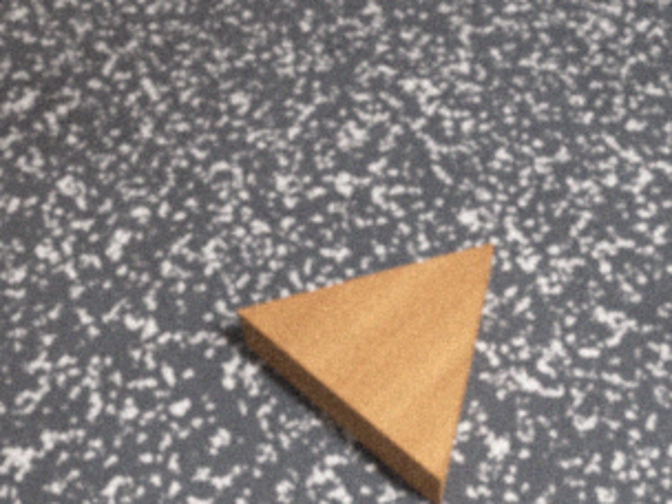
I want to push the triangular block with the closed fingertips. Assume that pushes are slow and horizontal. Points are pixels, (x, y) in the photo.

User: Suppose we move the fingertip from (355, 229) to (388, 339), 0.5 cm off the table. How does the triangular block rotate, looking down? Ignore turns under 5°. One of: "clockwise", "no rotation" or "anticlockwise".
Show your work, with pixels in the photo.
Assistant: In the photo, it goes mostly down.
The center of mass is at (391, 354). Projected to the push's height, it's at (391, 360).
The push's line passes through the center of mass.
Pushing down, through the center of mass, slides it with almost no turn.
Answer: no rotation
